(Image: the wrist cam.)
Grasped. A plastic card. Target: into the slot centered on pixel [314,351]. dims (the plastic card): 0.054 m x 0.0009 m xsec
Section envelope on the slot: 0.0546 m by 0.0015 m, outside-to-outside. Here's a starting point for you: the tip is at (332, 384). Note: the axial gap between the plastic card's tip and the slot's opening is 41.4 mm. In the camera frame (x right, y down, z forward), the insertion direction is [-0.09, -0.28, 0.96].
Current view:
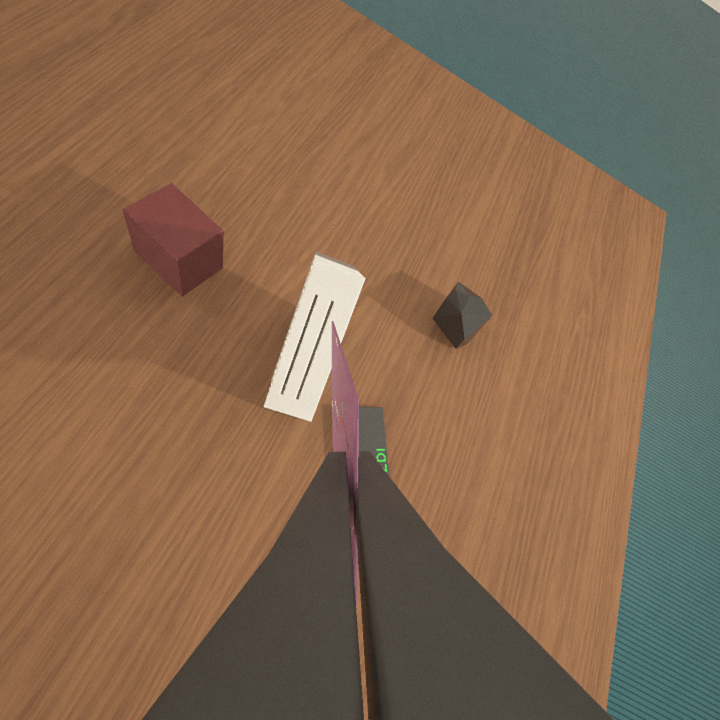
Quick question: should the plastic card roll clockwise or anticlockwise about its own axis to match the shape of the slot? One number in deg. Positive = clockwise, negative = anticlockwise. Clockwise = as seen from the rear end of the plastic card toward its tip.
20
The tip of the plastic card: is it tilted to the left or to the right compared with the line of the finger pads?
Left
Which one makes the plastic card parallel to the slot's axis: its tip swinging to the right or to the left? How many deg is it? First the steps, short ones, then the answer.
Tip at (332, 384)
50 mm back along its center line: (342, 439)
If it were straight, that would be at (337, 439)
The difference has a component of 5.4 px to the right
At about 3.27 px/mm, that's 5.4 / 3.27 = 1.7 mm
Its rear end leans asin(1.7 / 50) = 2° that way, so its tip points to the left
=> Right, 2 deg
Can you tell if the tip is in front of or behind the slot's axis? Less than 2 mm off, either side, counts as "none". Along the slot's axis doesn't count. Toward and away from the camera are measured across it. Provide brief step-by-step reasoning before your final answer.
Tip at (332, 384), slot at (314, 351)
Gap along the axis ≈ 41.4 mm
Pushed straight in, it lands at (330, 357)
Its miss has a component of 5.7 px away from the viewer
Scale that way ≈ 1.91 px/mm
Offset = 5.7 / 1.91 = 3.0 mm
=> Behind
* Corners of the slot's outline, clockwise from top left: (330, 302), (333, 303), (298, 398), (295, 397)
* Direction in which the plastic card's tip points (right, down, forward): [-0.12, -0.28, 0.95]
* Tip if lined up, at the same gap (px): (312, 378)
